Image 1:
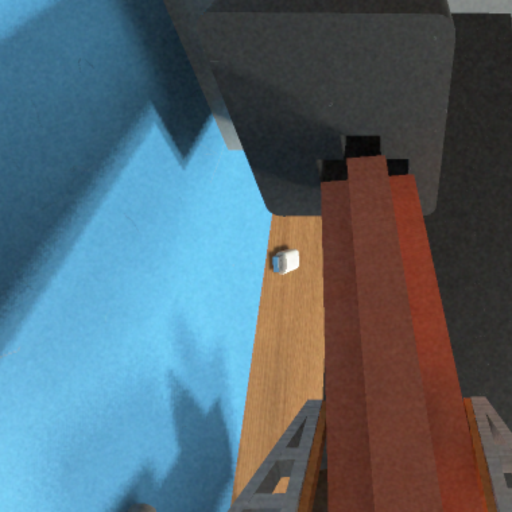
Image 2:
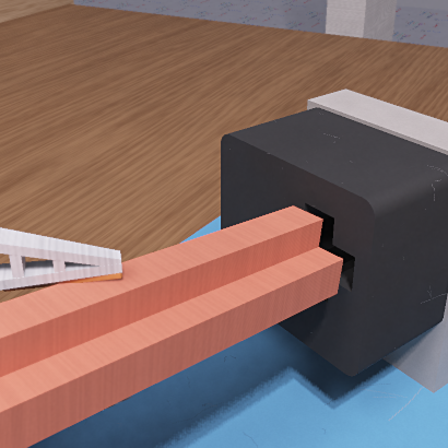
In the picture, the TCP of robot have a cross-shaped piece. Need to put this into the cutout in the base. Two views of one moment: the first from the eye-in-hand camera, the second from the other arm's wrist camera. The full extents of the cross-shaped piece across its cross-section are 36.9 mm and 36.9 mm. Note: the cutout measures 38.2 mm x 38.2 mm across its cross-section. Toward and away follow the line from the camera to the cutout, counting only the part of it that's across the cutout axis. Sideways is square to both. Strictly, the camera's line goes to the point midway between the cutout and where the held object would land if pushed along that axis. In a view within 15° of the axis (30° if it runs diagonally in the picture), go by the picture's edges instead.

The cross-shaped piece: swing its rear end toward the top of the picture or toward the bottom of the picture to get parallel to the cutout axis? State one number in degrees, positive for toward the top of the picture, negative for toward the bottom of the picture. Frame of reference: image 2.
-1.3

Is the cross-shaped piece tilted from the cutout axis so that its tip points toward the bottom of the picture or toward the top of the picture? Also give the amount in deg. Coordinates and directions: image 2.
1.3 degrees down

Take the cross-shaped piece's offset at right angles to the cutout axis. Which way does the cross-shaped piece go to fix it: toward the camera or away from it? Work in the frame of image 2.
Away from the camera, 2 mm.

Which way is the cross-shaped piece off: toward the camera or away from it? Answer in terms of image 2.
Toward the camera, 2 mm.

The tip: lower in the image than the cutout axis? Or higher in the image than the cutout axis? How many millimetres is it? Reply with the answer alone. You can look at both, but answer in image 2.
1 mm higher

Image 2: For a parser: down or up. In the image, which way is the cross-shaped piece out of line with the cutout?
up

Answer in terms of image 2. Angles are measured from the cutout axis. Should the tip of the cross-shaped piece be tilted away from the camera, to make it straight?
No
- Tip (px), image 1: (368, 190)
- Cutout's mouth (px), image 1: (363, 174)
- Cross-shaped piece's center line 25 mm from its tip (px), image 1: (374, 240)
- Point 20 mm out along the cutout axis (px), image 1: (361, 207)
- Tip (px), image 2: (301, 256)
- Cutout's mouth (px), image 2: (316, 253)
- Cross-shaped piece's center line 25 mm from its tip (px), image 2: (256, 274)
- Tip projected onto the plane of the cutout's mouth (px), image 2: (318, 248)
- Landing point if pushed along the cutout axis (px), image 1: (369, 175)

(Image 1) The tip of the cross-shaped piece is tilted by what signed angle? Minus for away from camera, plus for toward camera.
+5.0°

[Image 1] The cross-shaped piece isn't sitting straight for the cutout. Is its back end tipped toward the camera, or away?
Away
